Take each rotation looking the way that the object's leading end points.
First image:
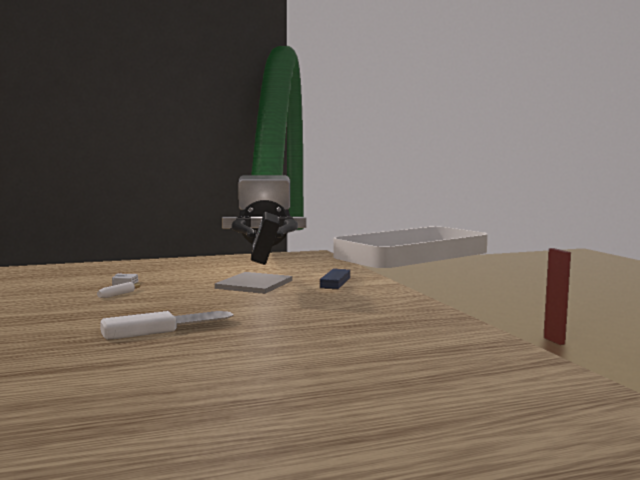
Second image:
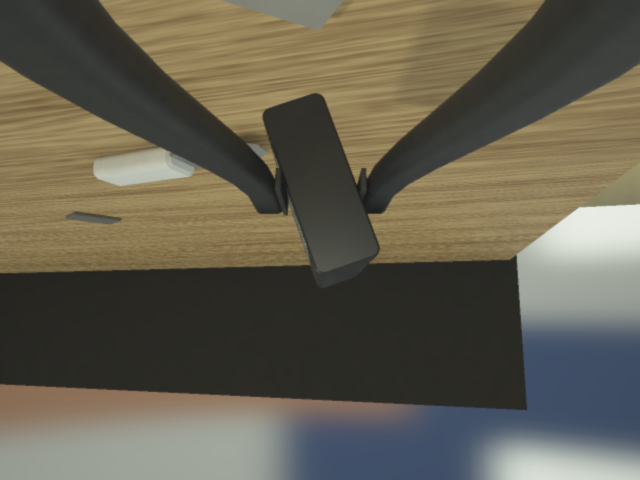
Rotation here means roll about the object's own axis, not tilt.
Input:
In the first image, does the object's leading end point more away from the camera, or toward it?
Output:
Toward
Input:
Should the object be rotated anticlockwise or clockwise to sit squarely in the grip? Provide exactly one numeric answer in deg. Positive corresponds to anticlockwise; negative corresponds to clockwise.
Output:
-19
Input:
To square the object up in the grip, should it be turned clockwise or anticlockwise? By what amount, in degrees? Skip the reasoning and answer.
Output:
Clockwise, 19 deg
